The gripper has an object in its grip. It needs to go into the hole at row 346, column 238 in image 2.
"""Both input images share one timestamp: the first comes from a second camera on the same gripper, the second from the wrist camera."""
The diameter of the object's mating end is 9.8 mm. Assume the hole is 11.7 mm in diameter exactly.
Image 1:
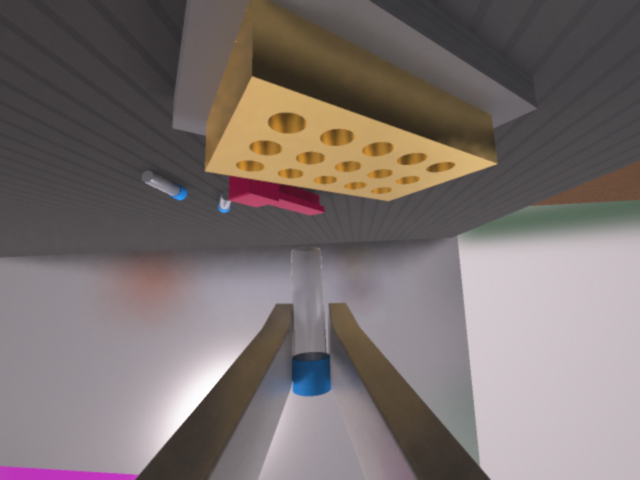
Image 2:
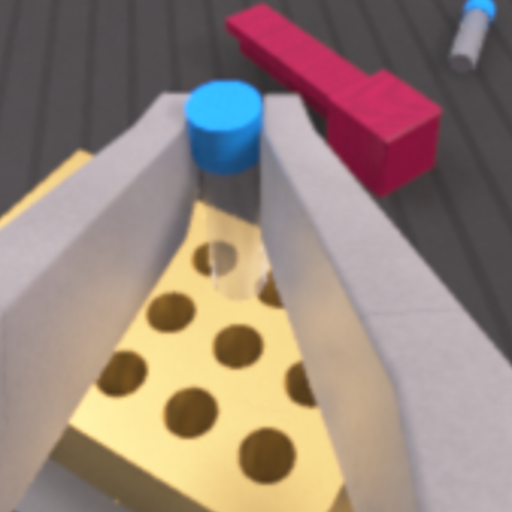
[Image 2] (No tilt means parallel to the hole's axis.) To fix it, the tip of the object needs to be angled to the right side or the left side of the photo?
It needs to be angled to the left side.
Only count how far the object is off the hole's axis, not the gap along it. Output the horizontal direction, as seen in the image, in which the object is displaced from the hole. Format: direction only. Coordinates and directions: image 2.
right
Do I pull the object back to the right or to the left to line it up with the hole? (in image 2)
left
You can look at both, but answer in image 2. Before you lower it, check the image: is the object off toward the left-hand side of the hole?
No
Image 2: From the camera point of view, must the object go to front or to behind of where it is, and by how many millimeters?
To behind, 13 mm
